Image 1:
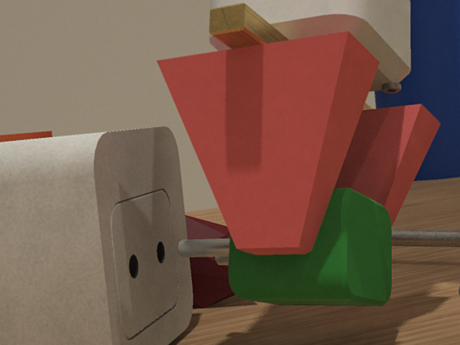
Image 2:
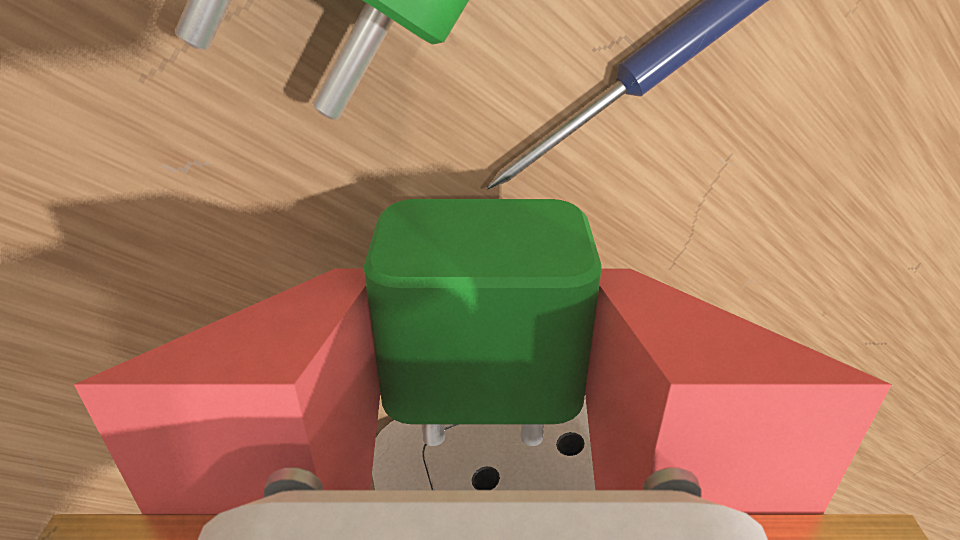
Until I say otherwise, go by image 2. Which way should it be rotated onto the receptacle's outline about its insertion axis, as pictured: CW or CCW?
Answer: CCW

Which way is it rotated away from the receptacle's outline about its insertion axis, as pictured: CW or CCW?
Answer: CW

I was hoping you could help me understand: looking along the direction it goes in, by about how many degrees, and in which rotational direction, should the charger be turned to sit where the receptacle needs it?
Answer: 18° counterclockwise

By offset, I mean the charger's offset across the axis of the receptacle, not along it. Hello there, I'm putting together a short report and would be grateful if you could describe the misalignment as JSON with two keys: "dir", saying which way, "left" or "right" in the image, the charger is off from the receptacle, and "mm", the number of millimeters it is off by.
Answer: {"dir": "left", "mm": 7.5}

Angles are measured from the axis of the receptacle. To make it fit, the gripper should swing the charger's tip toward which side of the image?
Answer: Right
